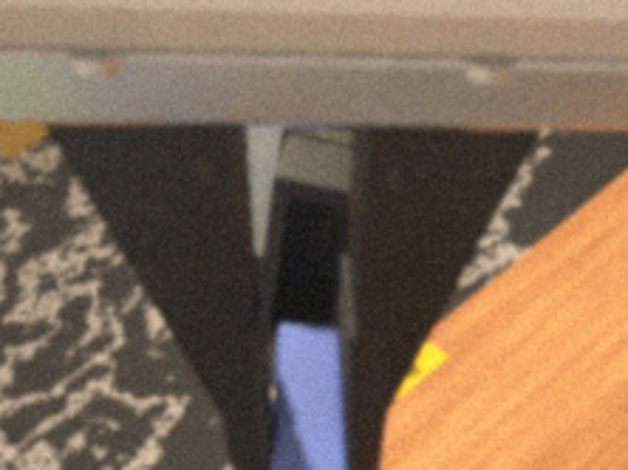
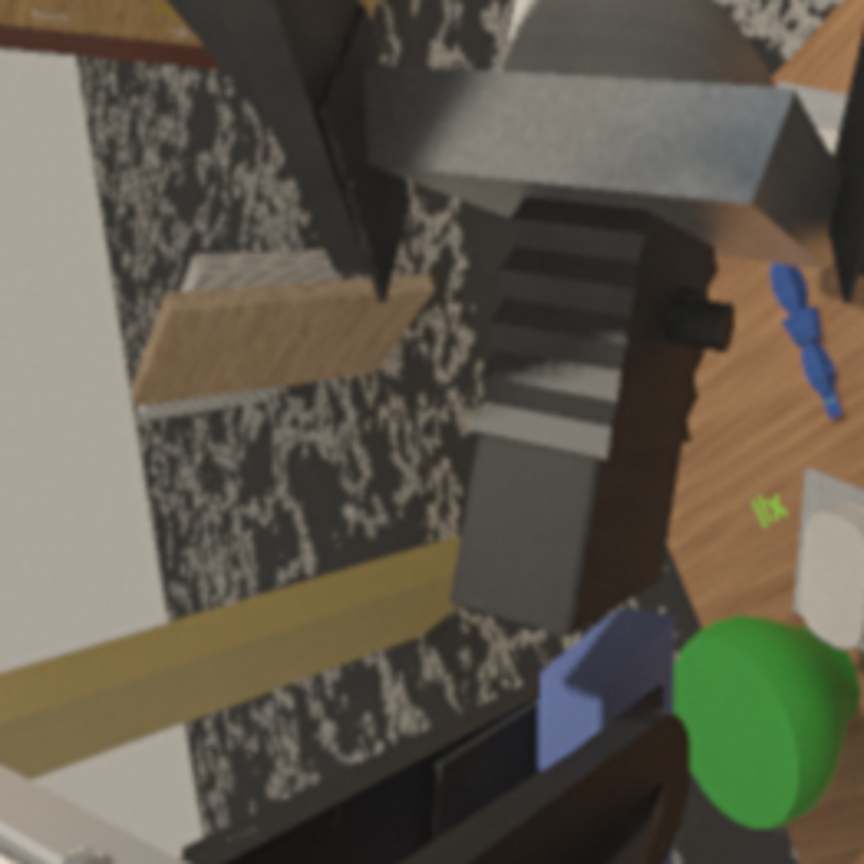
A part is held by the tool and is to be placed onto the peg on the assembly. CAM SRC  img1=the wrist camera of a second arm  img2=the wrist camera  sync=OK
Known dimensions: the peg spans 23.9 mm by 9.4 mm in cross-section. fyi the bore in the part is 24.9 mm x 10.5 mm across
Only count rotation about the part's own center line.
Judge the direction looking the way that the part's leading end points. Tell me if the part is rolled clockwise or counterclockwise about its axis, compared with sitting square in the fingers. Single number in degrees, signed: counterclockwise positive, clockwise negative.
-22

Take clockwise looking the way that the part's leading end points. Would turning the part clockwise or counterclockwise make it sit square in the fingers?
Counterclockwise

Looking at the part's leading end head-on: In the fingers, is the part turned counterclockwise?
Yes

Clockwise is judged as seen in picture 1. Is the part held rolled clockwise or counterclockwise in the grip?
Counterclockwise
